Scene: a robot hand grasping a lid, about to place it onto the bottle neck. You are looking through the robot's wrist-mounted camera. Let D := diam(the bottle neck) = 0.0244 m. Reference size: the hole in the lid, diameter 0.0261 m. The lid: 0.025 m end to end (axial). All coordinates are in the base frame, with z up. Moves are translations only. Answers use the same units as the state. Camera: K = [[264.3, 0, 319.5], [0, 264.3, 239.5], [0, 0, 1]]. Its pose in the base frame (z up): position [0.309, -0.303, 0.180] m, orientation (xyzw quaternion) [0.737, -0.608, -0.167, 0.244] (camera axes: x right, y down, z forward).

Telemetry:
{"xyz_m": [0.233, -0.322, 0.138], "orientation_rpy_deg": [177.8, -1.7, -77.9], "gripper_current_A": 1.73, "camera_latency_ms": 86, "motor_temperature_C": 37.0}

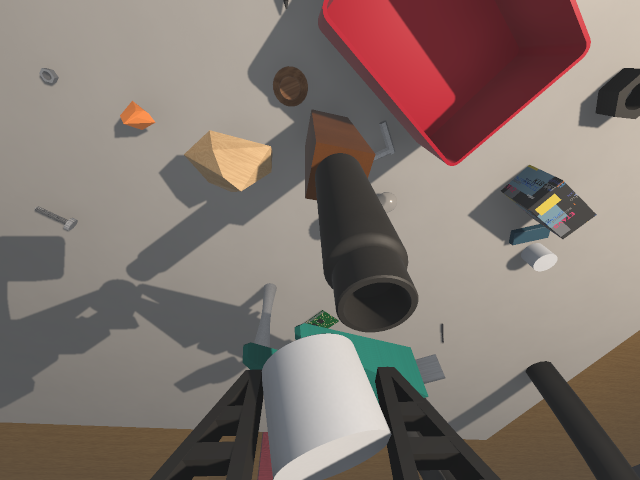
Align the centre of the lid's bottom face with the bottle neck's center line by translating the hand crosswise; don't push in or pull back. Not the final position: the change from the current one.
[0.021, -0.016, 0.000]
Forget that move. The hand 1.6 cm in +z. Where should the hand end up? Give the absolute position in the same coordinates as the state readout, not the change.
[0.233, -0.322, 0.154]
